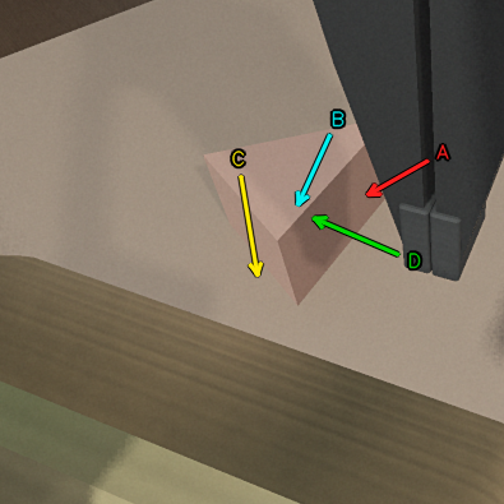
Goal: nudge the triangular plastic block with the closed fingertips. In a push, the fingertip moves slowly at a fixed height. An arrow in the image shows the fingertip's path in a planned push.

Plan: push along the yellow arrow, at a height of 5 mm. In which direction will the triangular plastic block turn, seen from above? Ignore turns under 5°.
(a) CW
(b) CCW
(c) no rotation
b
